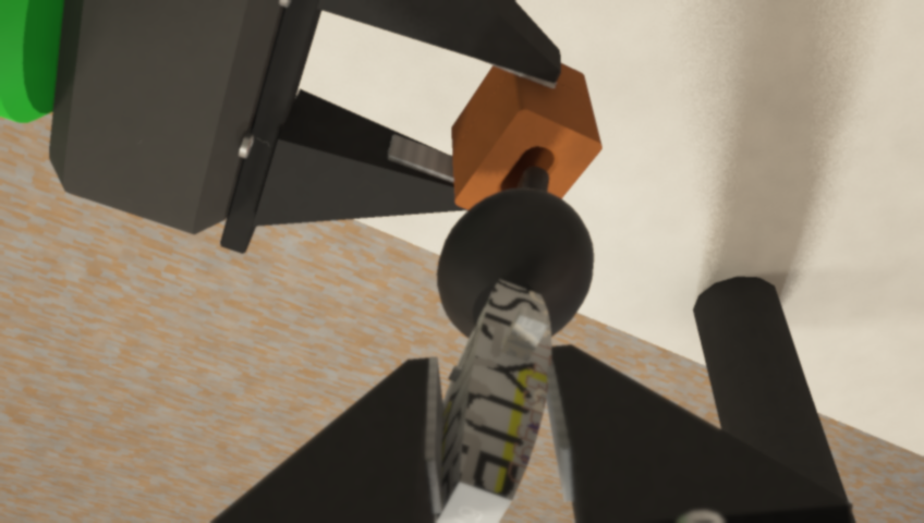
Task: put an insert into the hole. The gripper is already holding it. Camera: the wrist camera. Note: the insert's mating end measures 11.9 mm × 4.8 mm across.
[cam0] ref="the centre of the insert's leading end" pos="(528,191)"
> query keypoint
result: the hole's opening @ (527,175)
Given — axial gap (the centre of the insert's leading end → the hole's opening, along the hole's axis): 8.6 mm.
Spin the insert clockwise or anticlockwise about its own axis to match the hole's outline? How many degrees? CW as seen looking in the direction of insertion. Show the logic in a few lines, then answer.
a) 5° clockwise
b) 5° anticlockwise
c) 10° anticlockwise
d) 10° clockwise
Across its tip, its midline runs from (517,187) to (540,196)
Matched to the hole, that would run from (518,185) to (539,197)
So it's rolled about 10° anticlockwise
Final answer: d
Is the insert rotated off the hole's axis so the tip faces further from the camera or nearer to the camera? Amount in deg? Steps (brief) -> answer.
Tip at (528,191)
50 mm back along its center line: (494,382)
If it were straight, that would be at (561,413)
The difference has a component of 32.1 px nearer to the camera
At about 4.3 px/mm, that's 32.1 / 4.3 = 7.5 mm
Its tail end leans asin(7.5 / 50) = 9° that way, so its tip points further from the camera
Final answer: further, 9°
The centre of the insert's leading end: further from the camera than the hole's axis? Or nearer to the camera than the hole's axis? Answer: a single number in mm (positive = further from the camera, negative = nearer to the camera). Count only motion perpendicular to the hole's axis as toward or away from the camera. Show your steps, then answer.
Tip at (528,191), hole at (527,175)
Gap along the axis ≈ 8.6 mm
Pushed straight in, it lands at (524,162)
Its miss has a component of 13.2 px nearer to the camera
Scale that way ≈ 4.09 px/mm
Offset = 13.2 / 4.09 = 3.2 mm
Final answer: -3.2
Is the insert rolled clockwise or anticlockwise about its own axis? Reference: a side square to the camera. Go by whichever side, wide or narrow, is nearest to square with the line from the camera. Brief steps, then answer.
Across its tip, its midline runs from (517,187) to (540,196)
Square to the camera, that would run from (516,189) to (541,193)
So it's rolled about 13° clockwise
Final answer: clockwise
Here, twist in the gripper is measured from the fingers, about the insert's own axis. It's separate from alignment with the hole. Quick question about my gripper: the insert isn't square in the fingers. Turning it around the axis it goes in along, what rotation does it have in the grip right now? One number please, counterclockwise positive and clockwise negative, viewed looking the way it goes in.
-25°
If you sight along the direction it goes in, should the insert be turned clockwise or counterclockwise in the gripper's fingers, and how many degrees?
Counterclockwise, 25 degrees
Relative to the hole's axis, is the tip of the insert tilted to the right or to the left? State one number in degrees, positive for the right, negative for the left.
+10
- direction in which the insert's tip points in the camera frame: [0.15, -0.59, 0.79]
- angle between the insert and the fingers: 17°
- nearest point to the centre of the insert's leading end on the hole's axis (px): (531,204)
